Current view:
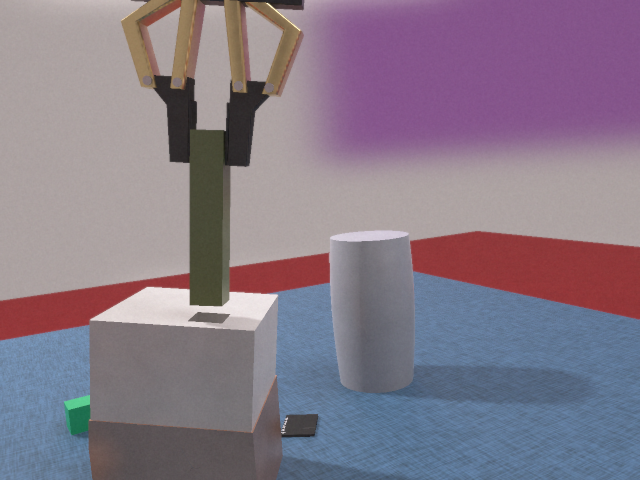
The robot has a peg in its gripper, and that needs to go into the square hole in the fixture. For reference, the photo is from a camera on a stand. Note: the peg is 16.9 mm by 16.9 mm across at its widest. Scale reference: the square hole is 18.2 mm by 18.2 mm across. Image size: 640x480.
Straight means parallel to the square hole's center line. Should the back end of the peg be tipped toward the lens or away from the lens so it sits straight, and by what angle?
Toward the lens, 2.9°
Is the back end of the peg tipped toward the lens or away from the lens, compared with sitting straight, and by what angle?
Away from the lens, 2.9°
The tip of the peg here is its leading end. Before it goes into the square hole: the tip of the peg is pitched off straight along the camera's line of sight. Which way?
Toward the lens
